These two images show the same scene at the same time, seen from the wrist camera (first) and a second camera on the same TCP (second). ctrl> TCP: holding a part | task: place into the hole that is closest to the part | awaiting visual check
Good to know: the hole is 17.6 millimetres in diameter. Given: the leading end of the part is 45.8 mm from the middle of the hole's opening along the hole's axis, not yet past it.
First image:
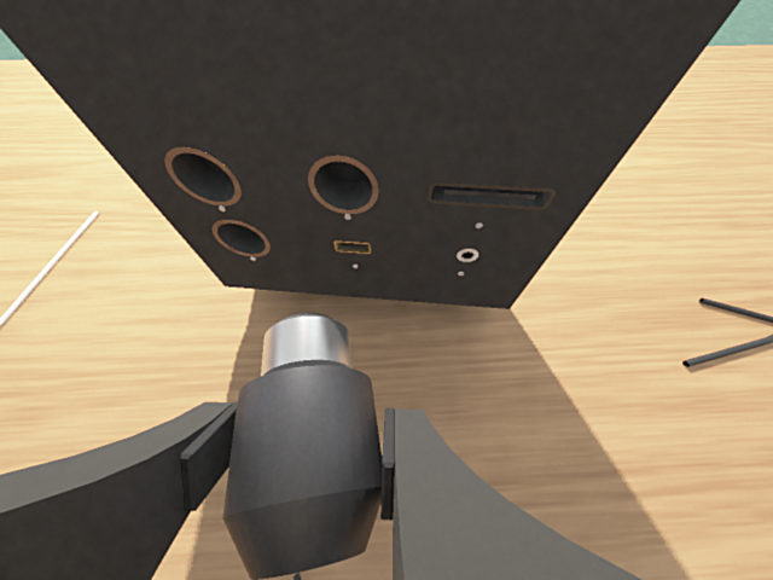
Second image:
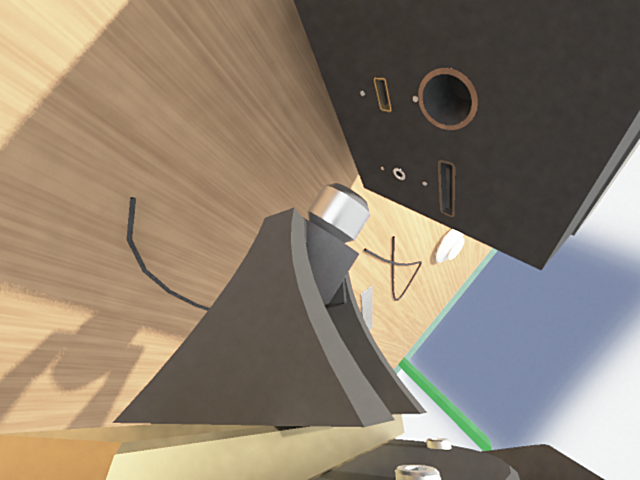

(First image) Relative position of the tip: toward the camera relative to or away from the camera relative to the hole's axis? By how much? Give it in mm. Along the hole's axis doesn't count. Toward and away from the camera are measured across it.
0.0 mm
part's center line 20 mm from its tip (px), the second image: [315, 249]
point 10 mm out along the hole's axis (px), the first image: [337, 211]

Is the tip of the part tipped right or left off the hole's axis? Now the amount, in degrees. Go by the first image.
left, 12°
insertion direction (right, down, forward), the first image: [0.09, -0.85, 0.53]
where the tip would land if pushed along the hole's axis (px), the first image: [343, 187]
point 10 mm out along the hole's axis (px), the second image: [426, 120]
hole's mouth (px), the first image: [343, 187]
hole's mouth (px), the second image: [445, 101]

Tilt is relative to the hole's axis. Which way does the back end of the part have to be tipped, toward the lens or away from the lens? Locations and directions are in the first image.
Away from the lens
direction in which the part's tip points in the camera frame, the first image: [-0.17, -0.79, 0.59]
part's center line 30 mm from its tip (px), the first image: [309, 493]
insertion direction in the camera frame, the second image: [0.70, -0.70, 0.14]
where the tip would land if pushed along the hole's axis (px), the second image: [445, 101]
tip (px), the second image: [350, 194]
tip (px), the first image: [308, 327]

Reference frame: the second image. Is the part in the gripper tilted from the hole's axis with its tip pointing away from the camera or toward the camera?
toward

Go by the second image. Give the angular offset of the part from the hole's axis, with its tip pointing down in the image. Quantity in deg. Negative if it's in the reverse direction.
-14

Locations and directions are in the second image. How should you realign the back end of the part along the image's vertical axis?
Tilt it up
